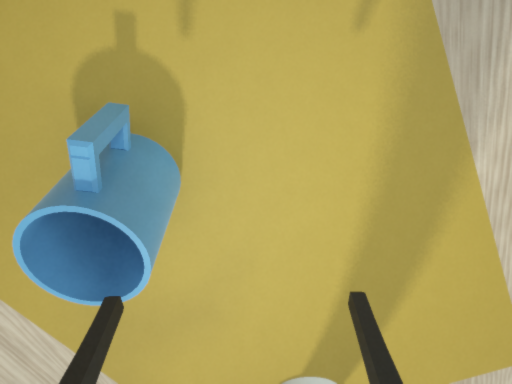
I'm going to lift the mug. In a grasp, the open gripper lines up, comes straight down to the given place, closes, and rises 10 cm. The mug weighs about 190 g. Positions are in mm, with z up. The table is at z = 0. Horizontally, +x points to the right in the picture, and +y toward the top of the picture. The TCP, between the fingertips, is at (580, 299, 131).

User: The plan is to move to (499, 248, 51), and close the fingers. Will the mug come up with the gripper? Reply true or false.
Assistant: false

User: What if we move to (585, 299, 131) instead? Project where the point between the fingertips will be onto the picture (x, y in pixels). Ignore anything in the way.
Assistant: (247, 299)

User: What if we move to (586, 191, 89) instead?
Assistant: (252, 361)

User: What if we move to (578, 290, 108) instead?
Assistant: (234, 273)

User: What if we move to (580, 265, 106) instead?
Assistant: (239, 306)
